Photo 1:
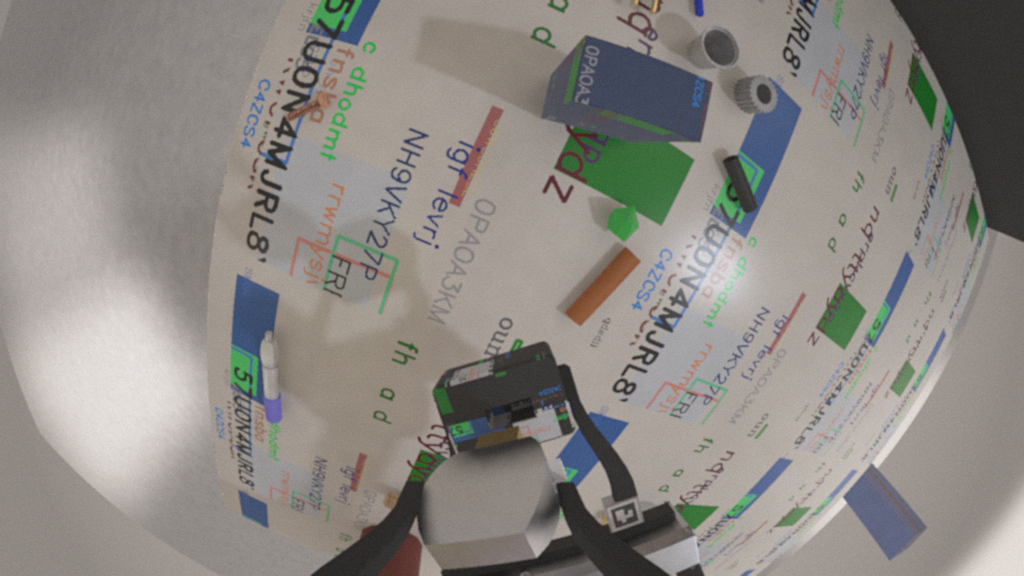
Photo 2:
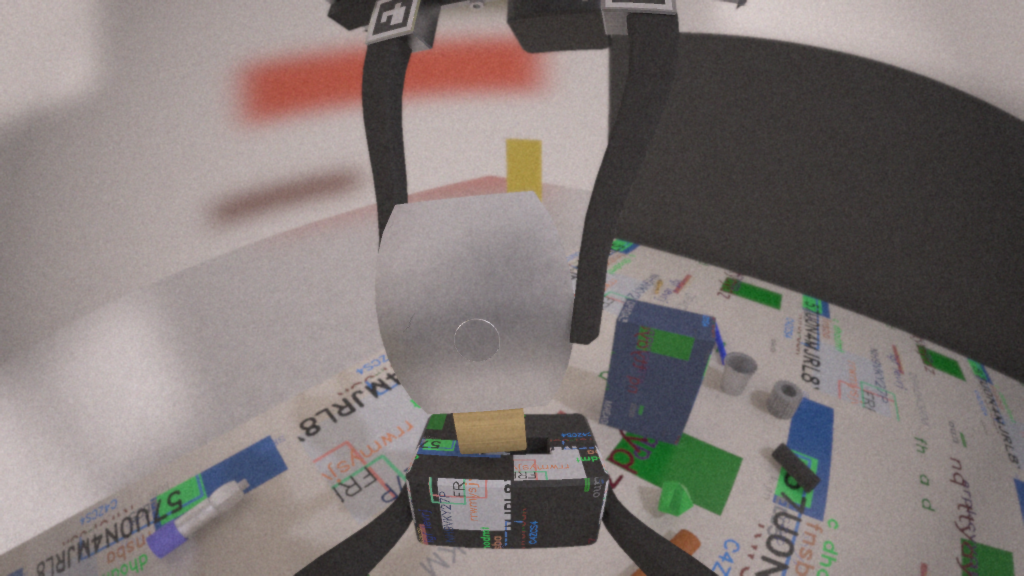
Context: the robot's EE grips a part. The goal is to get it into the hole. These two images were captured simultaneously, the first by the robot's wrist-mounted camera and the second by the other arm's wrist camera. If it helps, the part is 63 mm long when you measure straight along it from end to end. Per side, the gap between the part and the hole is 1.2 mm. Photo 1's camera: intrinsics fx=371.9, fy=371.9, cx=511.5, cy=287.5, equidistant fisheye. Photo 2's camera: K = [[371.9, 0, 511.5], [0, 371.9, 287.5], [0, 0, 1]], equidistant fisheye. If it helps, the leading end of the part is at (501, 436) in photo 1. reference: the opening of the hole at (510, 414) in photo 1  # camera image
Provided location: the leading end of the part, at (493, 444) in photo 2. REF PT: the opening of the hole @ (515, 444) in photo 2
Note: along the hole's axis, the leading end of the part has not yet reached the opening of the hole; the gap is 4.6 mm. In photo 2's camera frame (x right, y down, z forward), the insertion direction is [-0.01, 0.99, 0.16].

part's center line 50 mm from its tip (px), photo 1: (485, 522)
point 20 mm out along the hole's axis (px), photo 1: (510, 435)
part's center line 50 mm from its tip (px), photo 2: (471, 255)
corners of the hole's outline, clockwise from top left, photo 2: (482, 436), (547, 436), (551, 453), (480, 453)
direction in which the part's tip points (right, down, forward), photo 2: [0.08, 0.97, 0.23]
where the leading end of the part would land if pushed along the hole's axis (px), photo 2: (493, 458)
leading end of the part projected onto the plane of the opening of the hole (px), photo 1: (502, 432)
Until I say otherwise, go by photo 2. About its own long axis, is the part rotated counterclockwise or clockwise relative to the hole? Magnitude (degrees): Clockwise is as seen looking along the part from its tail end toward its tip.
counterclockwise, 1.4°
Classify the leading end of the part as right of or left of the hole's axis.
left
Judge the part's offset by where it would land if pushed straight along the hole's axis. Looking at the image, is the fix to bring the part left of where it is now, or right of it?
The fix is to bring it right.
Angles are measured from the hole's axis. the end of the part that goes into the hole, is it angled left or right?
right
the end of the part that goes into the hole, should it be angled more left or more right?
left
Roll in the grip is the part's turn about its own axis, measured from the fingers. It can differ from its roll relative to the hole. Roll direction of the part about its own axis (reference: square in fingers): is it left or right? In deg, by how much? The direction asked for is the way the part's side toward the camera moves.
right, 20.7°
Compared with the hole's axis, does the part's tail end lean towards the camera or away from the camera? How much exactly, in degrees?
towards, 3.9°
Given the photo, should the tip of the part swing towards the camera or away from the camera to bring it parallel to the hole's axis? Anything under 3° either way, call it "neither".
towards
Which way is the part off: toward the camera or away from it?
Toward the camera, 6.9 mm.
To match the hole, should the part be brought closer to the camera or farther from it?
Farther
